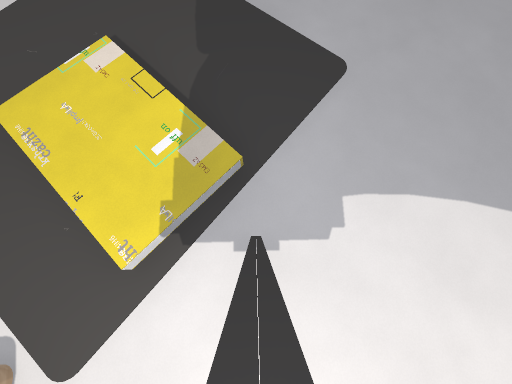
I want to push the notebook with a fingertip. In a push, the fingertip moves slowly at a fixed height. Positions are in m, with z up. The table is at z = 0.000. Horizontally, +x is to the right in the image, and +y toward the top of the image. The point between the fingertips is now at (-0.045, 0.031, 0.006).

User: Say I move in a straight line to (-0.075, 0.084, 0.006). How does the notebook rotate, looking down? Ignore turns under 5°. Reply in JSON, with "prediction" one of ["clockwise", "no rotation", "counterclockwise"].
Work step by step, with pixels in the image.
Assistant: The push goes from (256, 246) to (205, 154).
In the image, it goes mostly up.
The center of mass is at (117, 138).
The push's line passes right of the center of mass.
Pushing up, right of the center of mass, turns it counterclockwise.
Answer: {"prediction": "counterclockwise"}

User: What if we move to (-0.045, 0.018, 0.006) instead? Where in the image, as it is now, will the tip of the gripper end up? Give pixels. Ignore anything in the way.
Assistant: (256, 272)
